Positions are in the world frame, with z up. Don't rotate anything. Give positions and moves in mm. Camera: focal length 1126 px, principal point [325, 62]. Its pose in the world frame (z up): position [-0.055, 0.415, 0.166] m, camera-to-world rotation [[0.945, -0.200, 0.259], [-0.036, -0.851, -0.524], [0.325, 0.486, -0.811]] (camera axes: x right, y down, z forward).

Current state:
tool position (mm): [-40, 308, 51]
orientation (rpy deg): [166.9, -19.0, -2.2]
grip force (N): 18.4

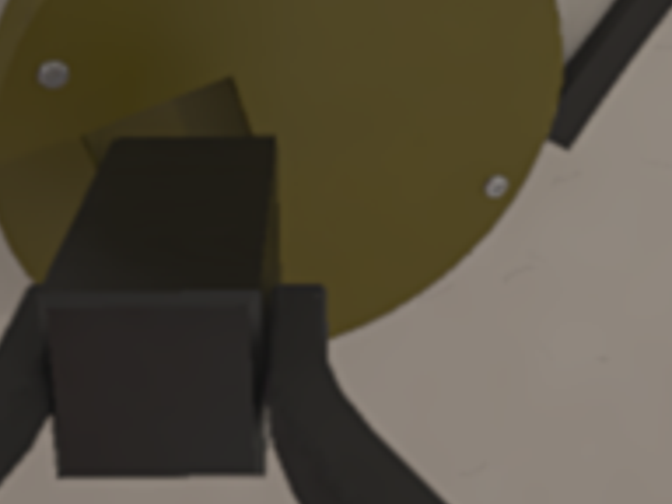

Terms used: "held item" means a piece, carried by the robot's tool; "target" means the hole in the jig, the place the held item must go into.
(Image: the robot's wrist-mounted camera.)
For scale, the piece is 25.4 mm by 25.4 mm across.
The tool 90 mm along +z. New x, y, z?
[-40, 308, 141]
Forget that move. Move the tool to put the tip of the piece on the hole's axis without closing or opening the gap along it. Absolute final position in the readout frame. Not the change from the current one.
[-40, 307, 51]
